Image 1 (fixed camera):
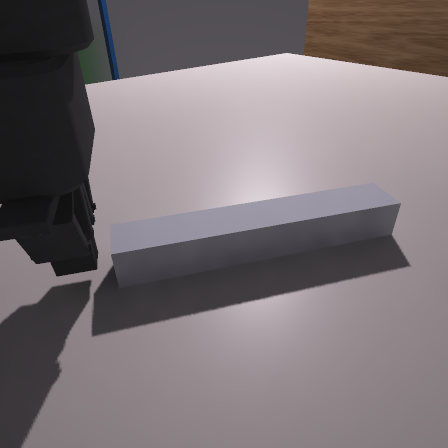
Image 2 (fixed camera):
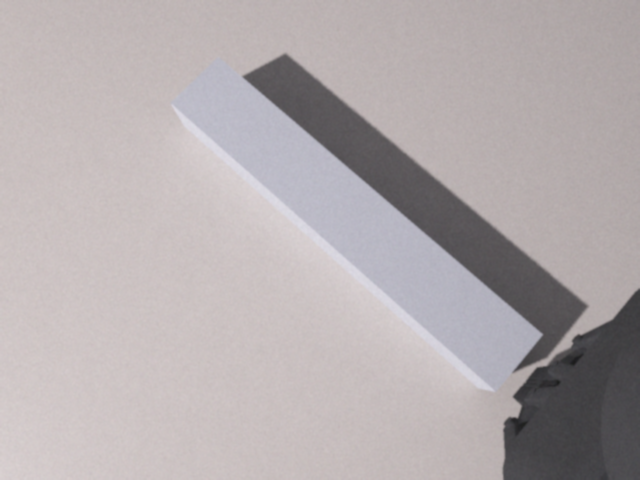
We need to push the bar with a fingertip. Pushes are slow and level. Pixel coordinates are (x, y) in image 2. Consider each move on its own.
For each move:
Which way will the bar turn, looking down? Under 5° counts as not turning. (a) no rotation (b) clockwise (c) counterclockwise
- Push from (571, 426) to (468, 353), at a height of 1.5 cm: a
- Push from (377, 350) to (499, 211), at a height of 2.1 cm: c
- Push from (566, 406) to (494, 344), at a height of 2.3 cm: a
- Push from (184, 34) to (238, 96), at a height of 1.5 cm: a
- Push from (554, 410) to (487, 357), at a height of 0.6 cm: a
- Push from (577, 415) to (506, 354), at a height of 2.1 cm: a
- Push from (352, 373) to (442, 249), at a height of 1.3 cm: c
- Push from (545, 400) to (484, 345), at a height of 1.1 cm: a
